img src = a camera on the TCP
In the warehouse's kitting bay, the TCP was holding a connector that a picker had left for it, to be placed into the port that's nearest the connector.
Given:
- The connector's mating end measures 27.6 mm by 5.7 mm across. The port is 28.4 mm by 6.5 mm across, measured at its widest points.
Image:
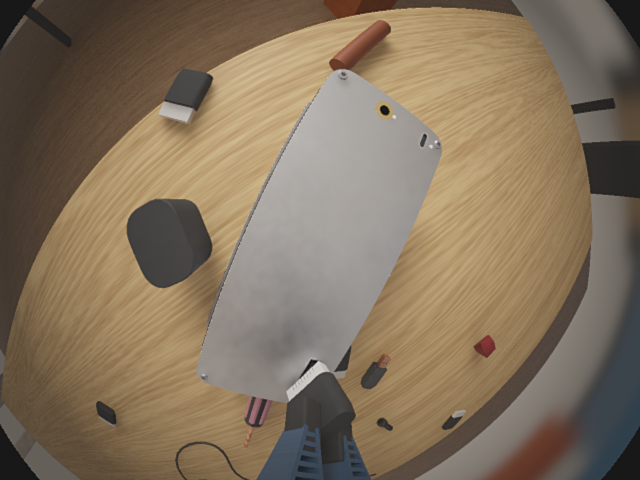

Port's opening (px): [305, 377]
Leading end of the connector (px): [305, 378]
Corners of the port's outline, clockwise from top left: [310, 358], [320, 361], [300, 393], [290, 391]
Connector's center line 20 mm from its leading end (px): [315, 402]
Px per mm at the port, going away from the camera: 1.1
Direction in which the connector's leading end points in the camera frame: [-0.30, -0.11, 0.95]
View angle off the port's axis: 46°
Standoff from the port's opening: 2.3 mm
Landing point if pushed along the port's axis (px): [304, 376]
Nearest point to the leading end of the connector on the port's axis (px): [306, 379]
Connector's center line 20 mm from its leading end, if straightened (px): [314, 404]
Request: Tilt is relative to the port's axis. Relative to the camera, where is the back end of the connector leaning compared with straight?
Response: Toward the camera
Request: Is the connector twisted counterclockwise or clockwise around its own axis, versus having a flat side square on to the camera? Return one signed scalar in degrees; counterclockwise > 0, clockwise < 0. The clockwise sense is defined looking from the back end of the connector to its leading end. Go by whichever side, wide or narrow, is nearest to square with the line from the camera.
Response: +31
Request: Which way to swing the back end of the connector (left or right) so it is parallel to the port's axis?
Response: Left
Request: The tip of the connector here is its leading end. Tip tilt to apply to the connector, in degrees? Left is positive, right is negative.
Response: -3°
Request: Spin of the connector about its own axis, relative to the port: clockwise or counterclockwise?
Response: Clockwise
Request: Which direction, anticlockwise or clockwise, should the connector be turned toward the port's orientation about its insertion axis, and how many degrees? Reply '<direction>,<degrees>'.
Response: anticlockwise,19
